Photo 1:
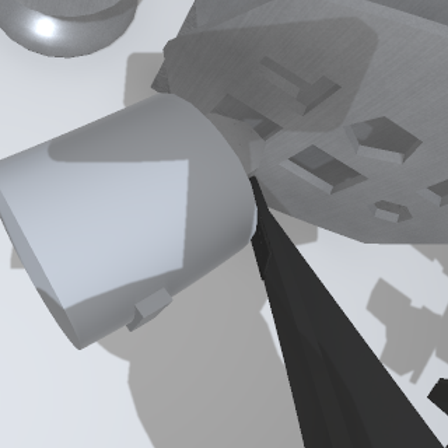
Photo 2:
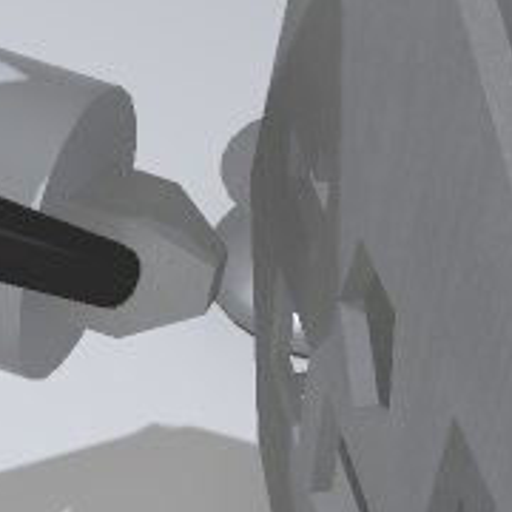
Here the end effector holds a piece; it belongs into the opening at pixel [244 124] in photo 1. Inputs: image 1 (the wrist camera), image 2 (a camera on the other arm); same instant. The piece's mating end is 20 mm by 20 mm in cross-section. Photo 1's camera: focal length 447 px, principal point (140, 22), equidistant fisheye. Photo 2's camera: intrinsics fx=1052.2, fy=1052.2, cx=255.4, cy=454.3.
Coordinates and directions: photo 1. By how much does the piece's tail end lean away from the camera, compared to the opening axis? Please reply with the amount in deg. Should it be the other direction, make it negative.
-14
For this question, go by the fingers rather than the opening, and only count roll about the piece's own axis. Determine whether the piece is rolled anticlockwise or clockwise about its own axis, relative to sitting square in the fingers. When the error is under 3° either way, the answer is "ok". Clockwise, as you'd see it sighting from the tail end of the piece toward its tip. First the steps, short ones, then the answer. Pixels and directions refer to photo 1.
Across its tip, its midline runs from (243, 130) to (261, 150)
Square in the fingers, that would run from (242, 132) to (262, 148)
So it's rolled about 14° clockwise
Answer: Clockwise
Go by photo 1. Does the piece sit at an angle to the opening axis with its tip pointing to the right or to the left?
Right
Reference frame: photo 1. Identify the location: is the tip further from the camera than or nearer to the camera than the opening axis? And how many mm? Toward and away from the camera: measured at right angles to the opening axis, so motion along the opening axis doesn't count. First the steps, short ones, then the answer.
Photo 1: tip at (252, 140), opening at (244, 124)
Photo 2: tip at (217, 282), opening at (287, 355)
Let g be the gap along the axis, d the offset away from photo 1's camera, and s the offset to the right in photo 1
s ≈ 4.7 mm
In photo 1 it looks 3.3 mm out along the axis: 0.88 g + 0.47 d - 0.01 s = 3.3
In photo 2 it looks -12.9 mm across the axis (down is positive): 0.86 d + 0.51 s = -12.9
Solving: g = 13.3 mm, d = -17.8 mm
Answer: Nearer, 17.8 mm
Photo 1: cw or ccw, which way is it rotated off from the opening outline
ccw
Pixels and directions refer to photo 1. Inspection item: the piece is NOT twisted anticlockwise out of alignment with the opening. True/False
False
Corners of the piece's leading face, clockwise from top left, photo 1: (247, 122), (266, 143), (256, 158), (238, 138)
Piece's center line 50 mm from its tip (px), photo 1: (104, 225)
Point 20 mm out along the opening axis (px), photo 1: (218, 172)
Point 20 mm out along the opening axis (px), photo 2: (175, 367)
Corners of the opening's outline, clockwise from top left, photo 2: (279, 270), (307, 351), (296, 440), (270, 359)
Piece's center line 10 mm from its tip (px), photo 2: (158, 262)
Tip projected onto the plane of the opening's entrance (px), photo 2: (297, 275)
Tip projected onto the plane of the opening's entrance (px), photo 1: (269, 105)
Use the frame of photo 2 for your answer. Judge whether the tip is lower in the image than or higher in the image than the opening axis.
Higher
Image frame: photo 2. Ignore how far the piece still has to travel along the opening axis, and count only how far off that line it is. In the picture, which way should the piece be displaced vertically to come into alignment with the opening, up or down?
Down
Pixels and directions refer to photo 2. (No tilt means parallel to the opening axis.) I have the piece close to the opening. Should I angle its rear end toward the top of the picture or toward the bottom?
Bottom
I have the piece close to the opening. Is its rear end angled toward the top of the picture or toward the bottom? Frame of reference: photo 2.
Top
